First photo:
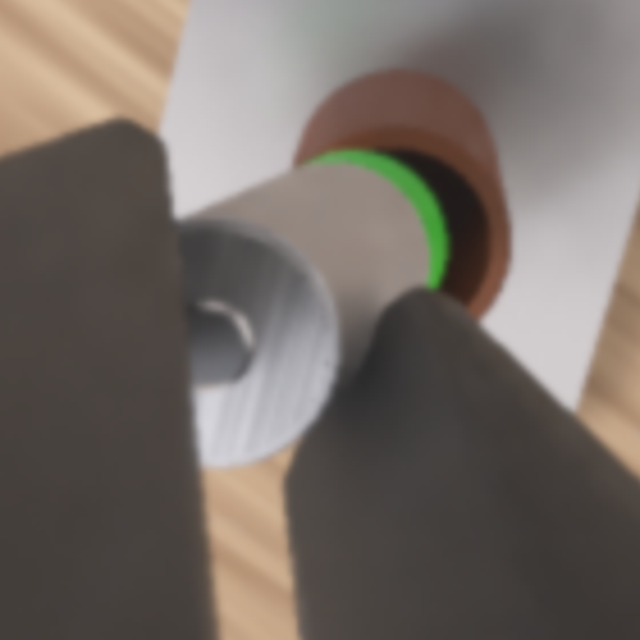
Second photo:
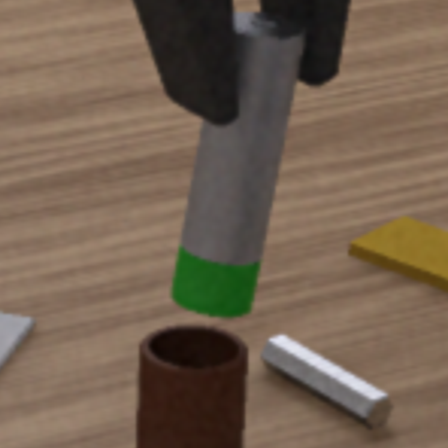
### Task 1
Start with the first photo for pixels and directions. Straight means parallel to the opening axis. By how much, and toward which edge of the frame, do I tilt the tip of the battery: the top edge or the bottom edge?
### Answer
5° toward the top edge

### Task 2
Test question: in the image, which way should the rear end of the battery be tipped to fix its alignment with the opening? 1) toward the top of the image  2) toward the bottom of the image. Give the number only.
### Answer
2

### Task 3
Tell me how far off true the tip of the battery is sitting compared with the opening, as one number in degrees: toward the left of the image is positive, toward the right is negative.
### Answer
-8°

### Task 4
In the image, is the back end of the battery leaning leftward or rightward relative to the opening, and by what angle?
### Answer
Leftward, 8°

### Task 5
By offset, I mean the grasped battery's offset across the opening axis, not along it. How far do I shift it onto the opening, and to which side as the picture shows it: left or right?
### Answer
3.0 mm to the right

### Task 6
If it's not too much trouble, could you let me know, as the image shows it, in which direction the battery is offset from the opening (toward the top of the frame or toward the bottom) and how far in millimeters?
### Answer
Toward the top of the frame, 1.5 mm

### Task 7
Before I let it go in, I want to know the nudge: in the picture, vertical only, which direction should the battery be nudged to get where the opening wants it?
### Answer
Down

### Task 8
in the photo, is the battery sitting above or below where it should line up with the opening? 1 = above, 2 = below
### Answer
1
